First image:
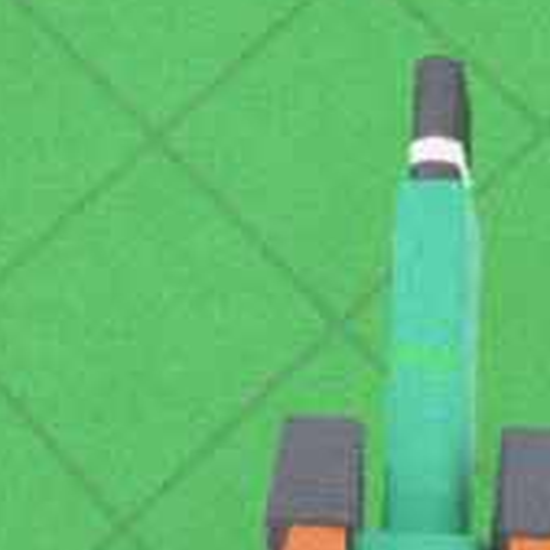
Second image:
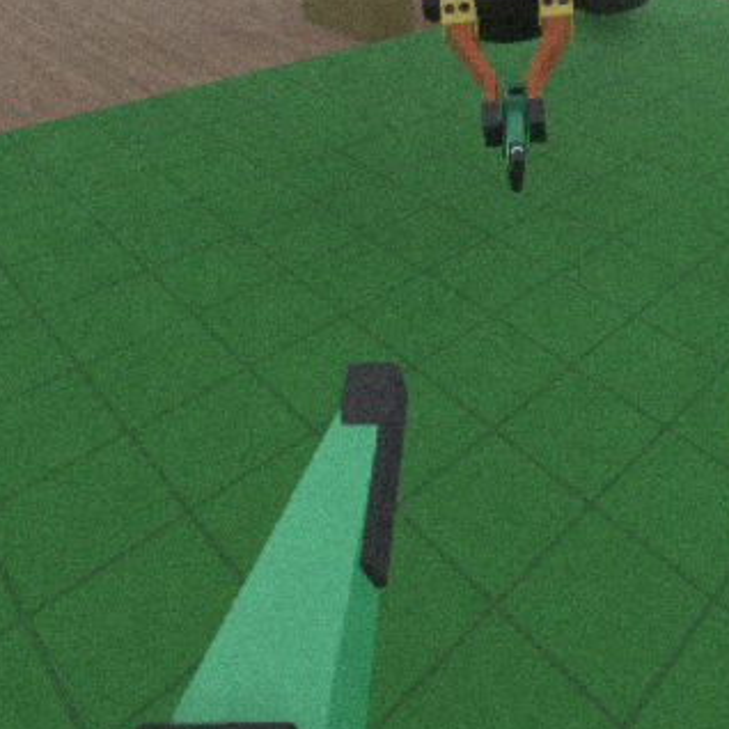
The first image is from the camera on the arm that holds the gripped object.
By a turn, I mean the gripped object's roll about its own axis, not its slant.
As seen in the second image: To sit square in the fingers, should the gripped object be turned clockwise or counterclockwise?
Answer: Counterclockwise
